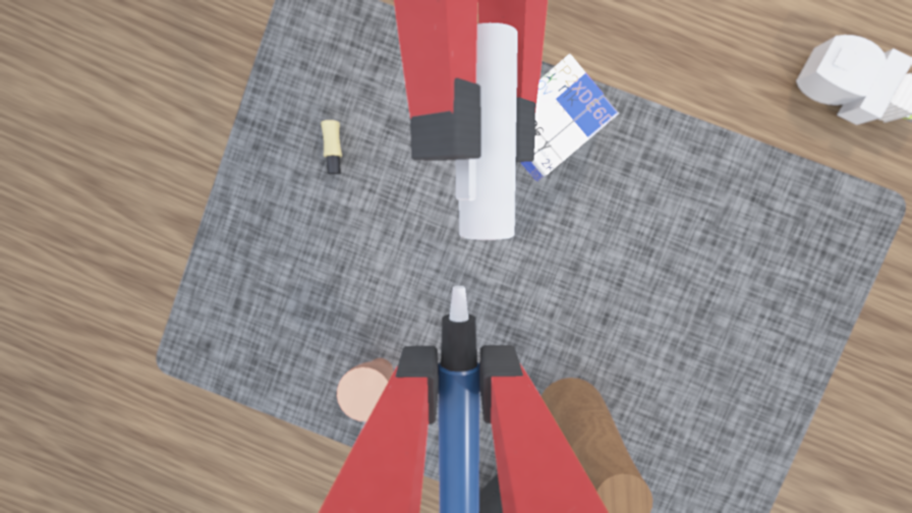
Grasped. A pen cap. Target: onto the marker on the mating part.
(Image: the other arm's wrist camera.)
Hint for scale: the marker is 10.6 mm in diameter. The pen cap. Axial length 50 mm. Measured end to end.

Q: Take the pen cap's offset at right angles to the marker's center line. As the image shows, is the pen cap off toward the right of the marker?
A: Yes
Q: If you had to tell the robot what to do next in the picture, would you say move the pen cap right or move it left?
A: I'd say move it left.
